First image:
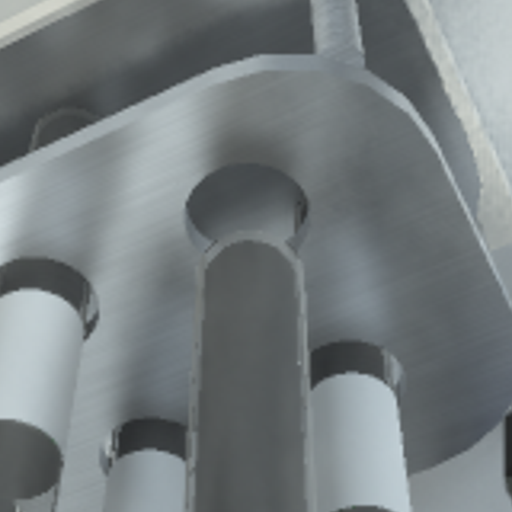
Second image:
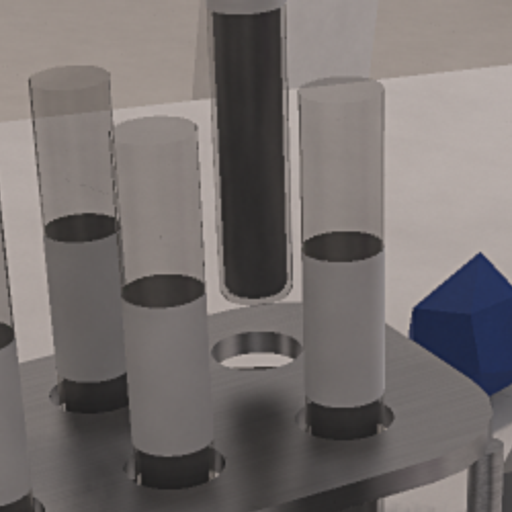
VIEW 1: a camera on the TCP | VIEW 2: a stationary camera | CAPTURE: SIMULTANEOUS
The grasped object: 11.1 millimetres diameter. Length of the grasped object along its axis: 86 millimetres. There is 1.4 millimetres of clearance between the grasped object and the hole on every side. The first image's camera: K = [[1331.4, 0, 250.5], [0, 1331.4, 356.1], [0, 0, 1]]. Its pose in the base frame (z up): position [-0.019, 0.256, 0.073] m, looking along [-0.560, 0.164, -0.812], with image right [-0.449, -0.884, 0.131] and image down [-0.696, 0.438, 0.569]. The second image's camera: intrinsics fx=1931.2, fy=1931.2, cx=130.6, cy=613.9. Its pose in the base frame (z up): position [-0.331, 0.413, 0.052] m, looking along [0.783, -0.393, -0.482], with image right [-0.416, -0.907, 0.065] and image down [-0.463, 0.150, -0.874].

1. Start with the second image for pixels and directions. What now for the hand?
It's lined up and straight, so slide it straight in.
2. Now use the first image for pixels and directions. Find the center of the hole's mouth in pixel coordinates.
[247, 218]
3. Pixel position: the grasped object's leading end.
[250, 270]
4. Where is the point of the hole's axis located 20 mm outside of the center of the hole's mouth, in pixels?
[247, 330]
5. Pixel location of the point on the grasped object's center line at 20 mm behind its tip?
[250, 394]
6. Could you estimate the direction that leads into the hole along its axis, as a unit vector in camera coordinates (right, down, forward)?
[0.00, -0.63, 0.78]
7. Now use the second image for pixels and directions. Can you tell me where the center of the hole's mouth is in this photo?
[256, 350]
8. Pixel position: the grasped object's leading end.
[256, 292]
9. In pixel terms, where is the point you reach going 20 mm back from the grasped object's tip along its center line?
[251, 163]
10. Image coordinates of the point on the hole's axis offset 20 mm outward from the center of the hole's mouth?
[251, 225]
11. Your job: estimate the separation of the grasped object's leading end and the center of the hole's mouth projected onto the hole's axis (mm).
9.6 mm
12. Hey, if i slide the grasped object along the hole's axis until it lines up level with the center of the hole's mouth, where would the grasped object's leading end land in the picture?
[258, 350]
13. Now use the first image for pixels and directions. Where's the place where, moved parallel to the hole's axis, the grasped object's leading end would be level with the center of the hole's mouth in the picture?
[250, 220]
